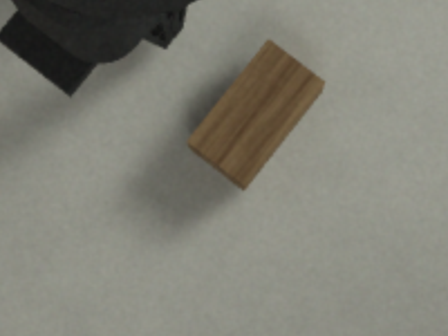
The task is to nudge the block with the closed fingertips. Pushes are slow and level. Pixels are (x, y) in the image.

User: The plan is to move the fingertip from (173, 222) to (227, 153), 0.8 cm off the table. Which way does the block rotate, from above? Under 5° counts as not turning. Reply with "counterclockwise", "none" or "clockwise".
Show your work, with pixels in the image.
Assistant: In the image, it goes mostly up.
The center of mass is at (256, 115).
The push's line passes through the center of mass.
Pushing up, through the center of mass, slides it with almost no turn.
Answer: none
